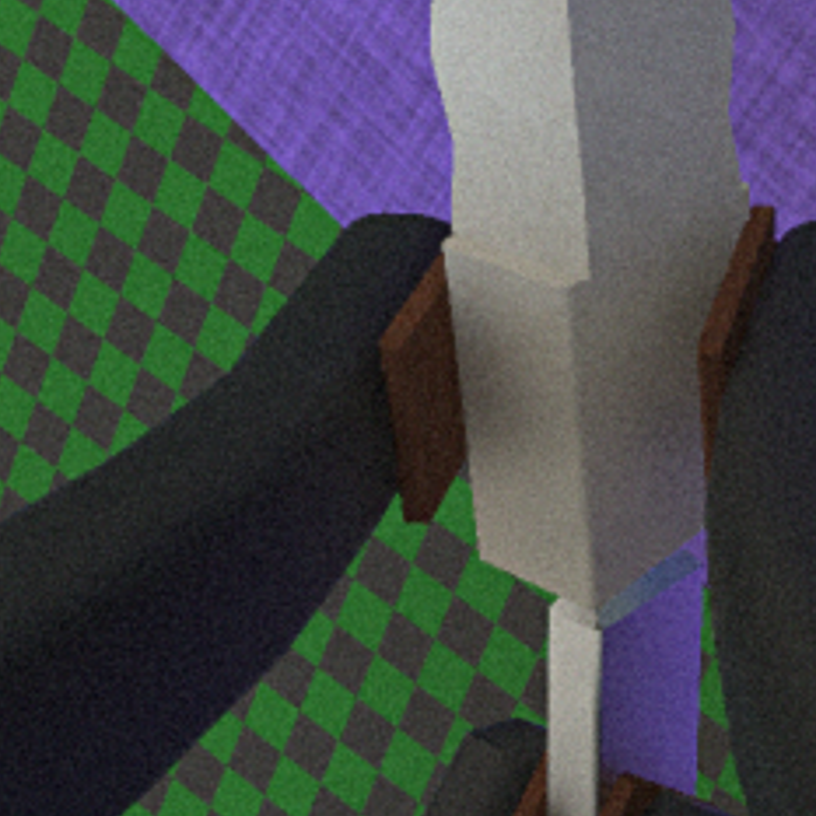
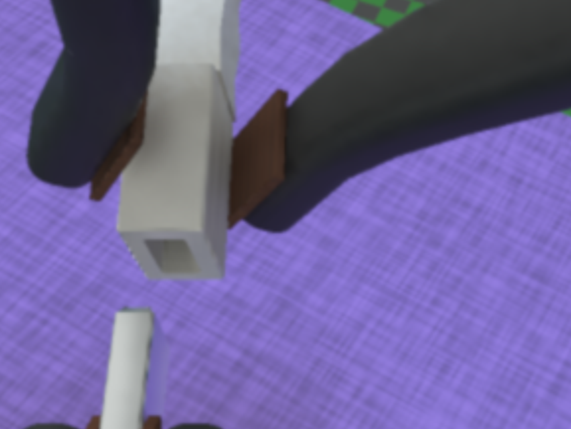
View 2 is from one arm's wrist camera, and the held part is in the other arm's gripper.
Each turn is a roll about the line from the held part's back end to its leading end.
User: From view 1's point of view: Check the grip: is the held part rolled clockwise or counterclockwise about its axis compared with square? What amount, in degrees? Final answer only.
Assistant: clockwise, 31°
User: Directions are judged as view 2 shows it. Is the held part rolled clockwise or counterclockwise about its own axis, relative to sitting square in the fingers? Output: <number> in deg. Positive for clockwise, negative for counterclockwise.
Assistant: -31
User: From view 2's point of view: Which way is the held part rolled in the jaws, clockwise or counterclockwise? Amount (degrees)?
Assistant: counterclockwise, 31°
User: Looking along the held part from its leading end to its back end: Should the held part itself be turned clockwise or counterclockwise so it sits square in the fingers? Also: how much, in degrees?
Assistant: clockwise, 31°
